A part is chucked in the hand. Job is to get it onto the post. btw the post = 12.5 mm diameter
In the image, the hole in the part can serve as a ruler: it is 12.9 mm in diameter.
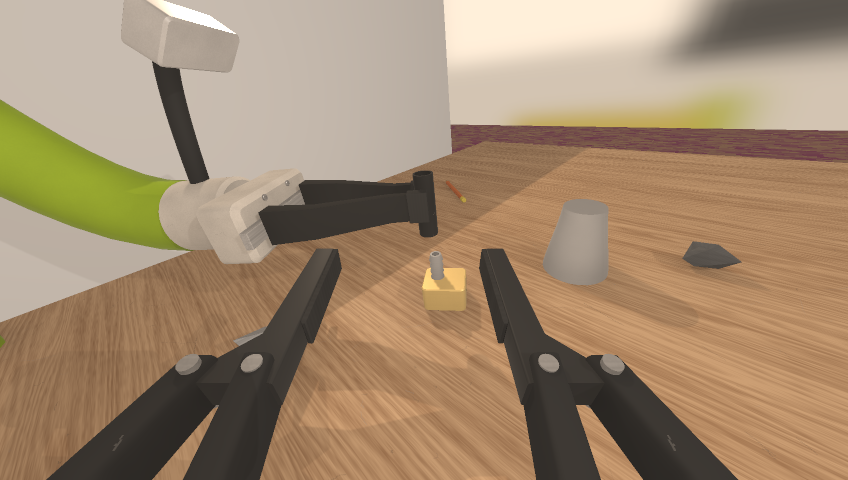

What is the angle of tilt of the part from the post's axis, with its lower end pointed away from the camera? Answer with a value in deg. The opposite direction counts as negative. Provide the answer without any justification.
-1
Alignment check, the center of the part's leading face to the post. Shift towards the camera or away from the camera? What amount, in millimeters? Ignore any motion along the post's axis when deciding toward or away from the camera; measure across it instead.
2.5 mm away
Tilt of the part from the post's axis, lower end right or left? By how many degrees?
0 degrees
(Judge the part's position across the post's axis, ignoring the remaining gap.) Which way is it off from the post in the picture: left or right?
Left
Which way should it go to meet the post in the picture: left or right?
Right
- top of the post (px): (435, 253)
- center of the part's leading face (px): (428, 233)
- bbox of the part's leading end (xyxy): [419, 229, 438, 237]
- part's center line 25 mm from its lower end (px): (426, 205)
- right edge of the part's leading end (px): (438, 232)
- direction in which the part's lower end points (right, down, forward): [0.10, 0.87, 0.48]
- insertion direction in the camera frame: [0.11, 0.87, 0.49]
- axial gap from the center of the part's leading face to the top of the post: 22.7 mm
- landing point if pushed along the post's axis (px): (431, 255)
